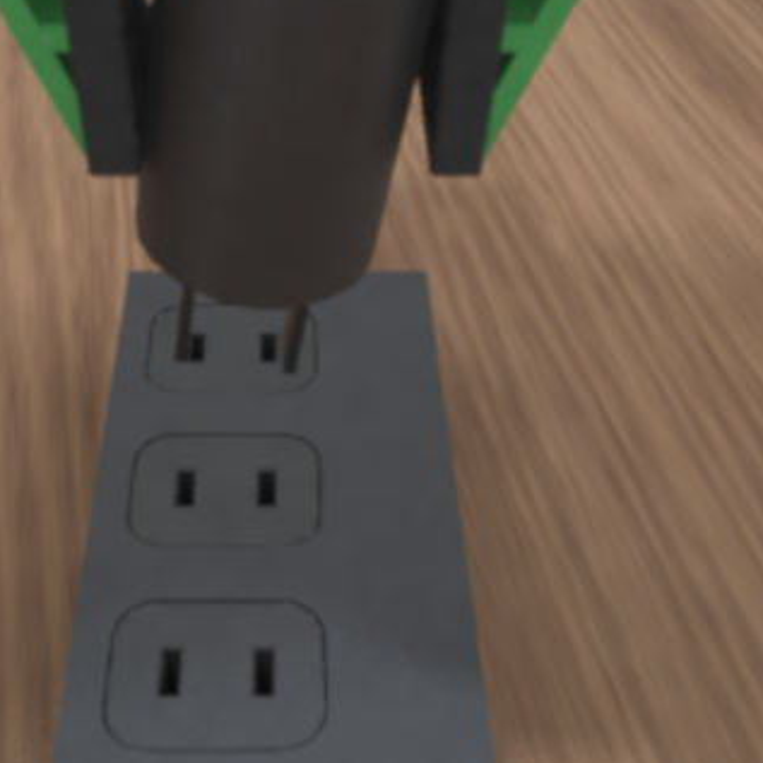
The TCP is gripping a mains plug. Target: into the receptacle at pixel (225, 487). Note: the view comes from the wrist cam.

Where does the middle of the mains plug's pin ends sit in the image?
[235, 352]
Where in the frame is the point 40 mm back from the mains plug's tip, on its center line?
[284, 44]
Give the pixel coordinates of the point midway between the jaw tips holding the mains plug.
[285, 120]
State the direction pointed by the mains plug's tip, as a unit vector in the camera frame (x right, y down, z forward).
[-0.14, 0.72, 0.68]
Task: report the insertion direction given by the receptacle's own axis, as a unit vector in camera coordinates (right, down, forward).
[0.00, 0.73, 0.68]
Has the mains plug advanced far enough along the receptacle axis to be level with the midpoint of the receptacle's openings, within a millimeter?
No
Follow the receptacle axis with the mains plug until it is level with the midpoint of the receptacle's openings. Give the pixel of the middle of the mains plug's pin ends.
[244, 587]
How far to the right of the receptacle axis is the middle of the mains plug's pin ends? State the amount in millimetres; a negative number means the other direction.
2.1
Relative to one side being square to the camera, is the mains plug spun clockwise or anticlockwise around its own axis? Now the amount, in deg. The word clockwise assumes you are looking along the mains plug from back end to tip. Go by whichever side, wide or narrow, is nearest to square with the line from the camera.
Anticlockwise, 4°
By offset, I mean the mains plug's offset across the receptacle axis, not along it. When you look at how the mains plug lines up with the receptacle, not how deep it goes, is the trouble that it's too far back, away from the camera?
No
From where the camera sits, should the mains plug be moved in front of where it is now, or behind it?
behind
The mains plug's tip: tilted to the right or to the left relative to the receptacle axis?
Left
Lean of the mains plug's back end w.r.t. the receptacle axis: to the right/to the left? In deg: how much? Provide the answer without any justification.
Right, 8°
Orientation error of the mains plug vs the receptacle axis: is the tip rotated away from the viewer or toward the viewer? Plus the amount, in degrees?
Away, 1°
